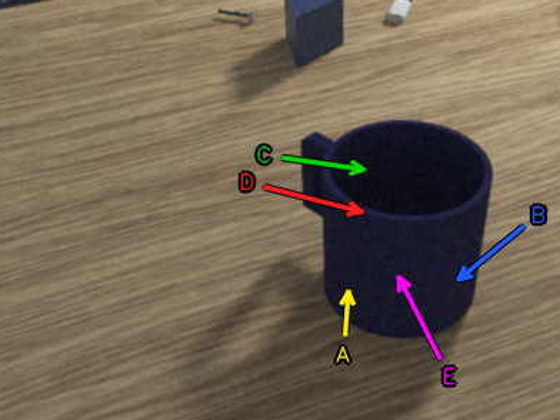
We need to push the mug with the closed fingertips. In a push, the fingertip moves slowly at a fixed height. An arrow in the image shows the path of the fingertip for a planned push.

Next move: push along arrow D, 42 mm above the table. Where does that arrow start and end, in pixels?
From (265, 187) to (361, 211)

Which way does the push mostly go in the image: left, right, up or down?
right

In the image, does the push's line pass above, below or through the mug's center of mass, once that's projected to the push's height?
Through it

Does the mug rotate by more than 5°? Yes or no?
No
